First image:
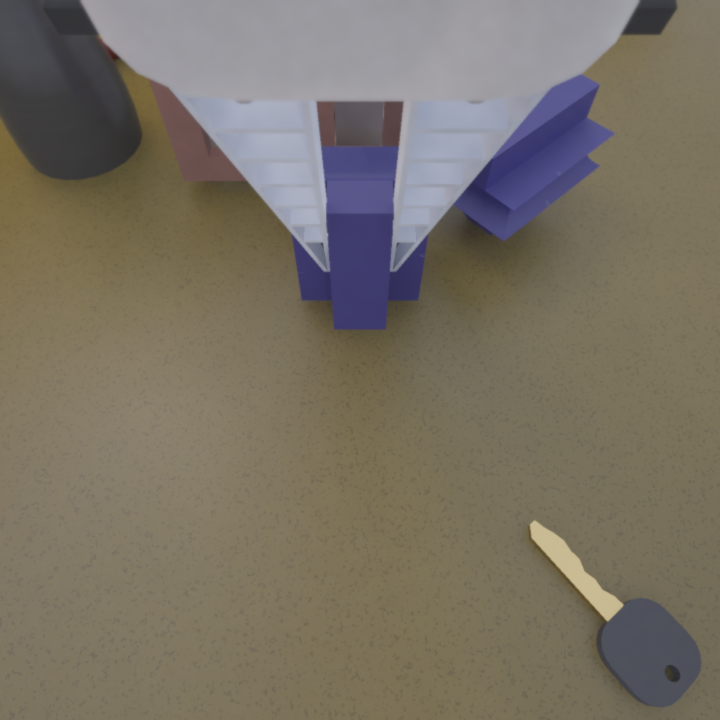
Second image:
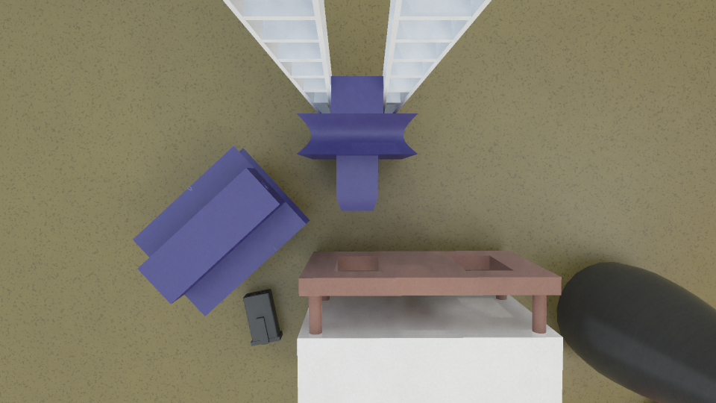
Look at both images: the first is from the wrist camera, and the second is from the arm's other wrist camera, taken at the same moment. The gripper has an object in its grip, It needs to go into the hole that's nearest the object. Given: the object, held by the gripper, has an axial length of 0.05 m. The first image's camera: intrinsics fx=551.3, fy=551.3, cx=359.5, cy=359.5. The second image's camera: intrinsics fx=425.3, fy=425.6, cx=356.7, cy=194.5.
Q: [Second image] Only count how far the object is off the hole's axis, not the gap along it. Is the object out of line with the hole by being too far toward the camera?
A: No

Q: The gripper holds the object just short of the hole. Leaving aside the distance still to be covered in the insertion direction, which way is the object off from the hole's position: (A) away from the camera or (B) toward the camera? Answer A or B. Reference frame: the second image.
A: A

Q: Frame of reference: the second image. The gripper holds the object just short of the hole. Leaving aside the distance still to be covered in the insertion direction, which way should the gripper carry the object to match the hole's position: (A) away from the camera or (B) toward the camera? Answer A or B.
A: B
